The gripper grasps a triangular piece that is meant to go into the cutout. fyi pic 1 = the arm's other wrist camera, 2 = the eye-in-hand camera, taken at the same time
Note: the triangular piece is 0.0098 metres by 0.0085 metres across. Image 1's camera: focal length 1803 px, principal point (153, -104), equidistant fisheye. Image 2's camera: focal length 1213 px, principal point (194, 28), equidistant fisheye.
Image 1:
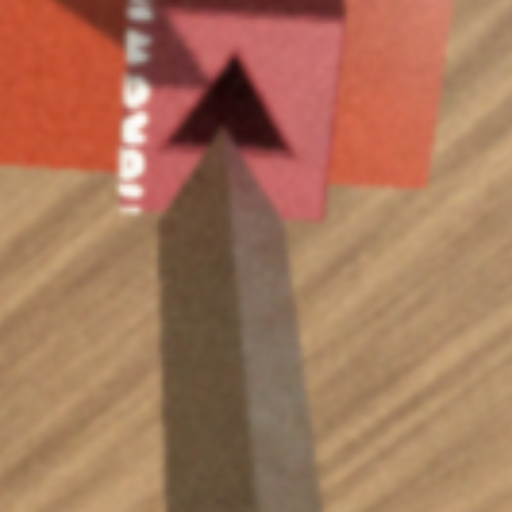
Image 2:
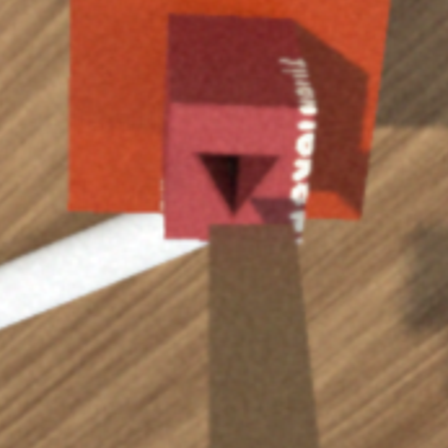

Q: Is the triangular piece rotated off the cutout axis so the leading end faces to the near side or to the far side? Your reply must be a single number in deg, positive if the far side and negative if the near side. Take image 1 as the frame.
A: 0
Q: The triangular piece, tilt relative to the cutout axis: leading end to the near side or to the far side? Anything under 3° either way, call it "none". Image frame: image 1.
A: none
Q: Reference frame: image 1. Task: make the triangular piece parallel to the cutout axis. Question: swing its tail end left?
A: yes
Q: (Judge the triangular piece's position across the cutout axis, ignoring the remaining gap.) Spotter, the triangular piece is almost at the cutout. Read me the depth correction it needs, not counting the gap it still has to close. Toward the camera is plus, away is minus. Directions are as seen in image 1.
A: -1.4 mm
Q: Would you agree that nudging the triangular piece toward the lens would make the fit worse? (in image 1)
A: Yes
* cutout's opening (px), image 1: (229, 119)
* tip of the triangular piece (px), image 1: (221, 190)
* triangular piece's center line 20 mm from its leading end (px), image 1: (234, 346)
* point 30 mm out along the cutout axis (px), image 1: (234, 330)
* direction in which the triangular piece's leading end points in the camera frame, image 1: [-0.01, -0.39, 0.92]
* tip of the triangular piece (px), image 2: (251, 245)
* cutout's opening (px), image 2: (237, 177)
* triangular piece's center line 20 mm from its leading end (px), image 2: (257, 349)
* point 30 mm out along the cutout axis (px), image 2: (254, 320)
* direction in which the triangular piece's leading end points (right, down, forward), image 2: [0.01, -0.38, 0.93]
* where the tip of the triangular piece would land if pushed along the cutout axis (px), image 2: (244, 187)
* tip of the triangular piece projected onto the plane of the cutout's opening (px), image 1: (220, 105)
